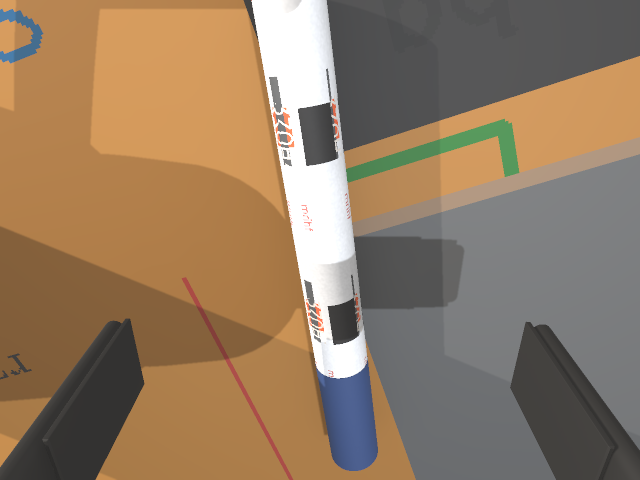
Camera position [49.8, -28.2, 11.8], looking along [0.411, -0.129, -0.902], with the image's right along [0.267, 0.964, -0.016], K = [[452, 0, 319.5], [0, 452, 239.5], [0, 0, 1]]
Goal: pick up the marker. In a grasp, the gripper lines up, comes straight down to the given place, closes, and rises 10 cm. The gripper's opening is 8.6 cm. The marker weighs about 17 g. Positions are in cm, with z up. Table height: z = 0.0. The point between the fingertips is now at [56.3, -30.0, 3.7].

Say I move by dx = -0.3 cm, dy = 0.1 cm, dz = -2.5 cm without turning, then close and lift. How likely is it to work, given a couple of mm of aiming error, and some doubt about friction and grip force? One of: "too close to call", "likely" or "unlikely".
too close to call

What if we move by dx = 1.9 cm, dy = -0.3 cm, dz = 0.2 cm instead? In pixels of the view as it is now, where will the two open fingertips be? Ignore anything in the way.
[157, 420] and [513, 424]

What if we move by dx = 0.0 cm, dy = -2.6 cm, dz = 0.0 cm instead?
[36, 374] and [401, 378]
